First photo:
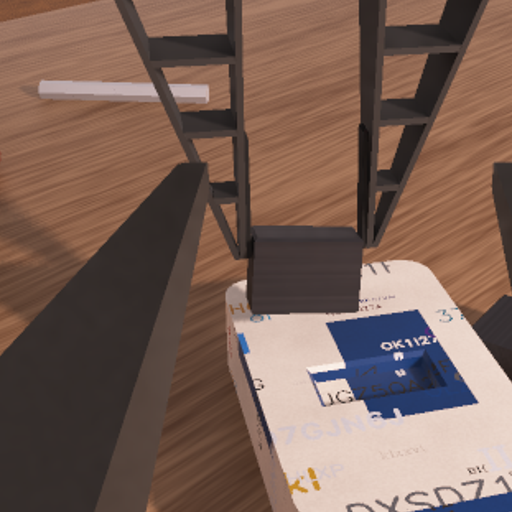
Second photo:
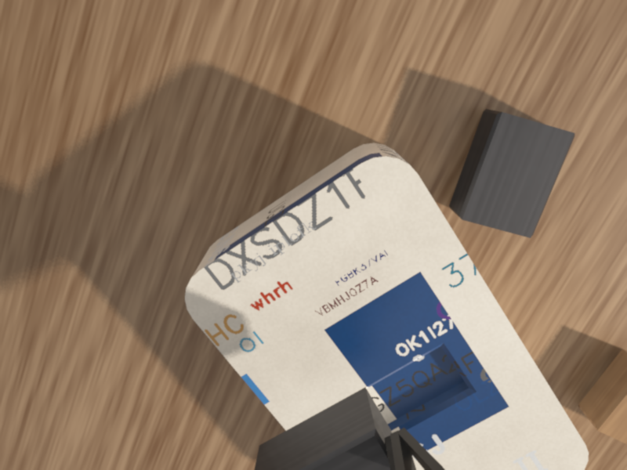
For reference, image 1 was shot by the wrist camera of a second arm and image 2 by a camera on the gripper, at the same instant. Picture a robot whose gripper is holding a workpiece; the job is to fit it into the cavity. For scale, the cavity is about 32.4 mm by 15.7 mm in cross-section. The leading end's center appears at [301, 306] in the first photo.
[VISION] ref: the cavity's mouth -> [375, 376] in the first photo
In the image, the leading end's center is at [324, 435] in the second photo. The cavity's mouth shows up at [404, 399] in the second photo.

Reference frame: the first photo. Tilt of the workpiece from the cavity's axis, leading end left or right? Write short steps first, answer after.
Leading end at [301, 306]
20 mm back along its center line: [305, 236]
If it were straight, that would be at [300, 241]
The difference has a component of 4.3 px right
At about 3.74 px/mm, that's 4.3 / 3.74 = 1.1 mm
Its back end leans asin(1.1 / 20) = 3° that way, so its leading end points left
Final answer: left
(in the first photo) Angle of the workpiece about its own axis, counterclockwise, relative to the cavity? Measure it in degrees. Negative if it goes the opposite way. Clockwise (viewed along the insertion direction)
-4
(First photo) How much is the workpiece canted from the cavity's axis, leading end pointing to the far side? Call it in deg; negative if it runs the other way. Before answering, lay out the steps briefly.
Leading end at [301, 306]
20 mm back along its center line: [305, 236]
If it were straight, that would be at [300, 241]
The difference has a component of 6.3 px to the far side
At about 1.74 px/mm, that's 6.3 / 1.74 = 3.6 mm
Its back end leans asin(3.6 / 20) = 10° that way, so its leading end points to the near side
Final answer: -10
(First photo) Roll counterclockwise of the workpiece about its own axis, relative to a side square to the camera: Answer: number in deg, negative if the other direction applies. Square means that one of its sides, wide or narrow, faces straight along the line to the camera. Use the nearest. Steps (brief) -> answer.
Across its leading end, its midline runs from [251, 307] to [350, 305]
Square to the camera, that would run from [251, 303] to [351, 309]
So it's rolled about 11° counterclockwise
Final answer: +11
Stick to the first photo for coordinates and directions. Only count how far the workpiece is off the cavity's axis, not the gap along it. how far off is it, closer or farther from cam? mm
farther, 8.7 mm
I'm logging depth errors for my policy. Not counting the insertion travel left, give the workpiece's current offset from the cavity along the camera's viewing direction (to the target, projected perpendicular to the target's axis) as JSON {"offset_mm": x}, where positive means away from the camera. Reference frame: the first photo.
{"offset_mm": 8.7}
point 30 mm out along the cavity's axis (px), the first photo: [378, 280]
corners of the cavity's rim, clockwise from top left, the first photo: [311, 369], [422, 352], [441, 384], [325, 403]
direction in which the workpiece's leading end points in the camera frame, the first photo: [-0.07, 0.97, 0.23]
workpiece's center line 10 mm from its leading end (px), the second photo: [325, 459]
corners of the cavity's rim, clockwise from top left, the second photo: [339, 407], [441, 348], [470, 390], [369, 446]
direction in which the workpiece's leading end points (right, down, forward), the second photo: [0.00, -0.12, 0.99]
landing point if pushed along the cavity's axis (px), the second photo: [323, 393]
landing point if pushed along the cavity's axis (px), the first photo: [302, 358]
